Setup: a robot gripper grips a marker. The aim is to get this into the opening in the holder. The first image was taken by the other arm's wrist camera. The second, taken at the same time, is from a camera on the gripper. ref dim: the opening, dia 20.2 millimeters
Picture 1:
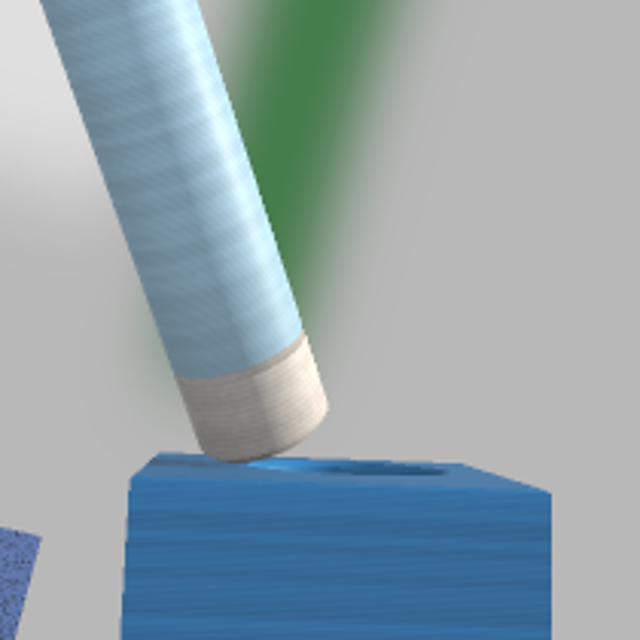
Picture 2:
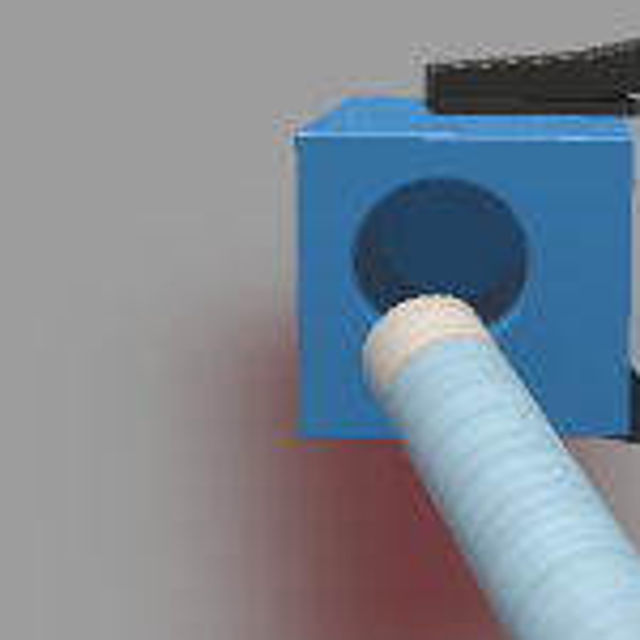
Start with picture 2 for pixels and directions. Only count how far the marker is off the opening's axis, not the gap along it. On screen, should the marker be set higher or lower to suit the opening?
higher
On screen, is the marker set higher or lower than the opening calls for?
lower
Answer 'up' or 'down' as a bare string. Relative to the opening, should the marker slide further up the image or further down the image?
up
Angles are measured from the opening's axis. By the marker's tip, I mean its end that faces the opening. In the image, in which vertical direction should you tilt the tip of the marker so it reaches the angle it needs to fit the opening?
Down
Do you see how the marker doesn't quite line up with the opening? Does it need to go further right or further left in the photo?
It needs to go further right.
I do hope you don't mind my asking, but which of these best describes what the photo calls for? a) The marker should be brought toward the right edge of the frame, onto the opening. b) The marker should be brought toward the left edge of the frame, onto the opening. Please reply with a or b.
a
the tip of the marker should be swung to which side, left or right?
right
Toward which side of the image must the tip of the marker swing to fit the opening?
Right
